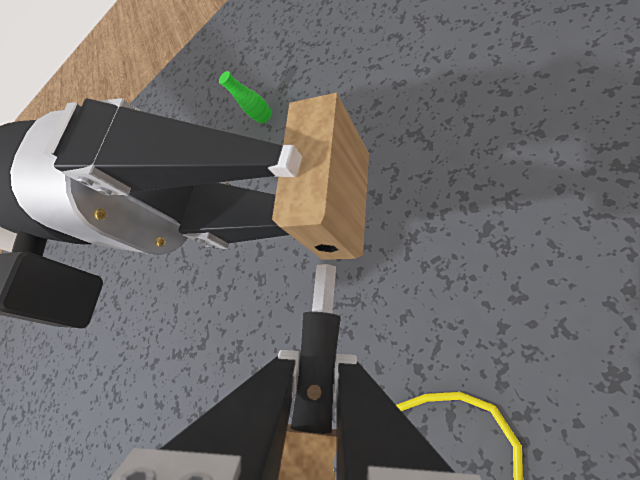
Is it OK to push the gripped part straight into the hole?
Not yet. Turn the gripped part 23° counterclockwise, as seen from its back end. Shift the gripped part 0.0006 m left and 0.0012 m towards the camera. Then guide it straight in.
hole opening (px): [326, 248]
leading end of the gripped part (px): [326, 266]
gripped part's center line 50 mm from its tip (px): [312, 421]
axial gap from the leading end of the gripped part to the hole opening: 0.0065 m
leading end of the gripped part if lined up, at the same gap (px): [324, 265]
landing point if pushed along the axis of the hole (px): [328, 249]
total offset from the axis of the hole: 0.0014 m
